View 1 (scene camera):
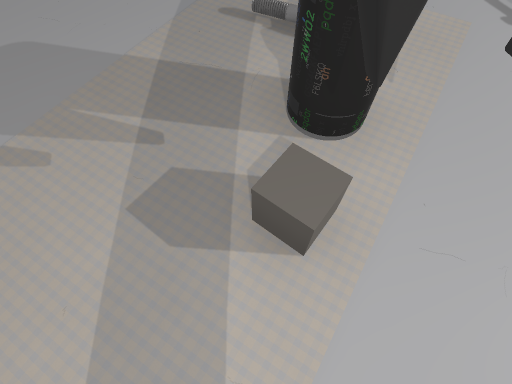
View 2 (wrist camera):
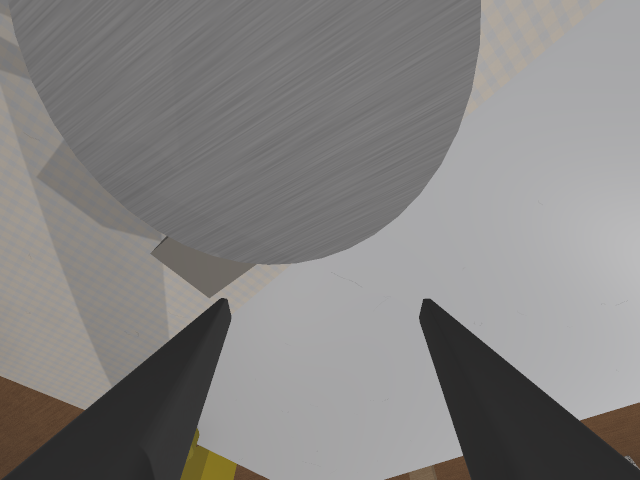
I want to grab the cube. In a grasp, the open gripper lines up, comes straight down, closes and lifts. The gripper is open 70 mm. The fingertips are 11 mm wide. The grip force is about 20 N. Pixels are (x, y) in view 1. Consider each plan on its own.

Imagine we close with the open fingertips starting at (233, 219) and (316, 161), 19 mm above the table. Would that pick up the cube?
Yes.

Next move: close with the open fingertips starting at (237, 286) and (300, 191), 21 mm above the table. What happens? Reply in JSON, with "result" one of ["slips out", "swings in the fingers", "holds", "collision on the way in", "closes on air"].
{"result": "collision on the way in"}

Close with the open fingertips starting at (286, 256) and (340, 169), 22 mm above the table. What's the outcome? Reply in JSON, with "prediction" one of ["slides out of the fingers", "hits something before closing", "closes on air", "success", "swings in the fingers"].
{"prediction": "success"}

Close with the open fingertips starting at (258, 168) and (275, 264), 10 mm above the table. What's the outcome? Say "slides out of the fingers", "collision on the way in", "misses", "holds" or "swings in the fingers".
slides out of the fingers

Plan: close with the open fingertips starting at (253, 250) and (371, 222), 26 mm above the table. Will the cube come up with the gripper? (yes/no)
no

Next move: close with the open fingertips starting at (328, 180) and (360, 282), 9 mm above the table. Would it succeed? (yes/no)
no

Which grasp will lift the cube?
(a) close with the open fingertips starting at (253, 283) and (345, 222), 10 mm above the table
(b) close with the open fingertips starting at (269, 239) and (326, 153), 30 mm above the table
(b)
